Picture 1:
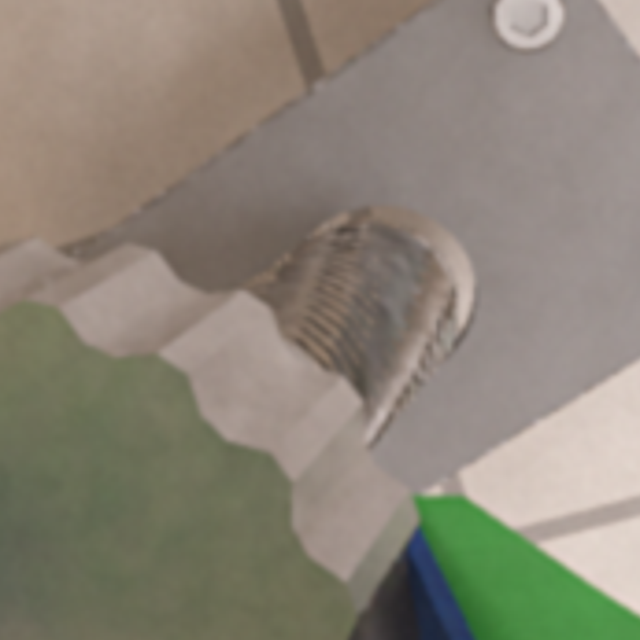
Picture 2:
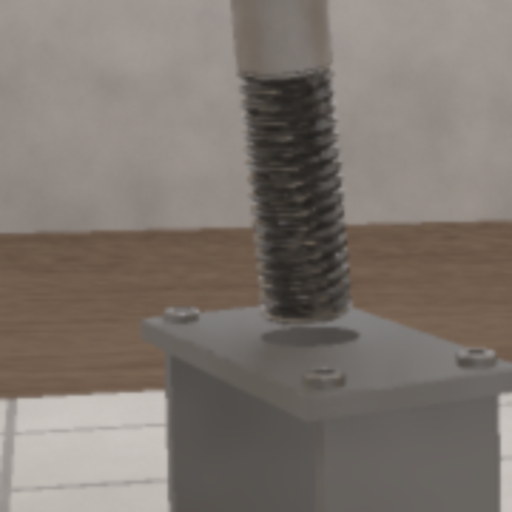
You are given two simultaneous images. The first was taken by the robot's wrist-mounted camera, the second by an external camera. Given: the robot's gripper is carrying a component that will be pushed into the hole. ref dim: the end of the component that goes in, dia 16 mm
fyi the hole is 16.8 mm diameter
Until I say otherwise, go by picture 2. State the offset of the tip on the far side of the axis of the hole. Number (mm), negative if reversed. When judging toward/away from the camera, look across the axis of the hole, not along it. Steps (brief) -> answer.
Picture 2: tip at (306, 309), hole at (310, 336)
Picture 1: tip at (372, 302), hole at (381, 295)
Let g be the gap along the axis, d the offset away from picture 2's camera, and s the offset to the right in picture 2
s ≈ -0.6 mm
In picture 2 it looks 4.4 mm out along the axis: 0.98 g + 0.2 d = 4.4
In picture 1 it looks -0.7 mm across the axis (right is positive): 0.97 d + 0.24 s = -0.7
Solving: g = 4.6 mm, d = -0.6 mm
So: -0.6
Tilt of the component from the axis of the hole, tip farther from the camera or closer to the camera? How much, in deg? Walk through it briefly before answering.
If it were straight, the component would be seen about 79° from end-on
It's seen about 68° from end-on
Its rear end leans 79 - 68 = 11° closer to the camera, so its tip points farther from the camera
So: farther, 11°
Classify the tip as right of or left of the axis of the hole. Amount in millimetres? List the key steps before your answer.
Tip at (306, 309), hole at (310, 336)
Gap along the axis ≈ 4.6 mm
Pushed straight in, it lands at (306, 336)
Its miss has a component of 3.7 px left
Scale that way ≈ 5.97 px/mm
Offset = 3.7 / 5.97 = 0.6 mm
So: left, 0.6 mm
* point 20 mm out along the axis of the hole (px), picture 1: (376, 355)
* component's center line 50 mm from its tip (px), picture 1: (201, 465)
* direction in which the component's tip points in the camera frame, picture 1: [0.38, -0.23, 0.90]
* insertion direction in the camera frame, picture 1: [0.19, -0.26, 0.95]
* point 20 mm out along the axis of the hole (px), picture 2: (308, 218)
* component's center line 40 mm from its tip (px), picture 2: (286, 78)
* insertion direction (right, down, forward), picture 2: [0.02, 1.00, 0.09]
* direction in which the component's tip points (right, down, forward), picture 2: [0.07, 0.96, 0.28]
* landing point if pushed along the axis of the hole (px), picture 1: (374, 290)
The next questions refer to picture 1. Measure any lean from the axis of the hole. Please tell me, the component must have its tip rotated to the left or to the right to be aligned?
To the left.
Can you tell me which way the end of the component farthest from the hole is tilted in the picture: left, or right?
Left
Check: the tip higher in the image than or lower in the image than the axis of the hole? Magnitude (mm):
higher, 0.5 mm
